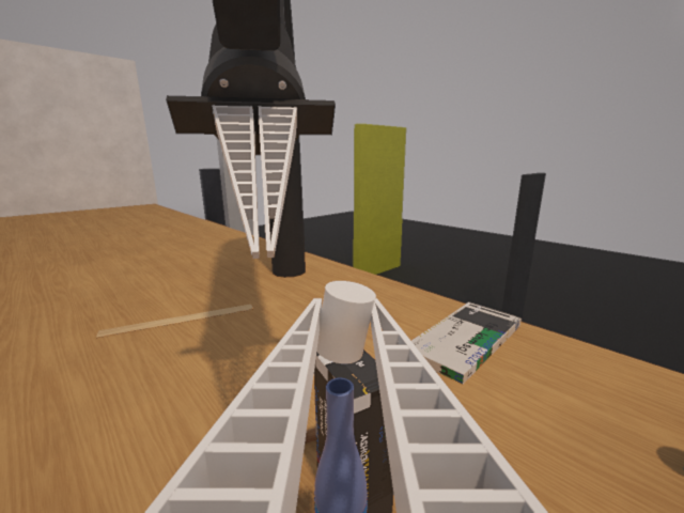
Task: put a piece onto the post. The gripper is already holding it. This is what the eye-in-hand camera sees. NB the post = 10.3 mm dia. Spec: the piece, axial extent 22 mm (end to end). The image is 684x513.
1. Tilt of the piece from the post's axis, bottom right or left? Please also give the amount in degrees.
left, 11 deg
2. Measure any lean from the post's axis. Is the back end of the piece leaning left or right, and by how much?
Right, 11°
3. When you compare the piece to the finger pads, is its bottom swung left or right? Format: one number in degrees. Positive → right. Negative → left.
-11
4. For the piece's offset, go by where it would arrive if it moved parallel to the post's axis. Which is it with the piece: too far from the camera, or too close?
Too close to the camera, 2.6 mm.
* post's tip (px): (339, 386)
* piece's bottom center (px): (338, 349)
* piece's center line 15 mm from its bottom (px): (346, 310)
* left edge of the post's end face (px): (326, 386)
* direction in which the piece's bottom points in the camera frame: [-0.18, 0.94, 0.29]
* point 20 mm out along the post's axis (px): (339, 338)
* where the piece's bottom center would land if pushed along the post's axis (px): (339, 391)
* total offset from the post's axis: 0.26 cm
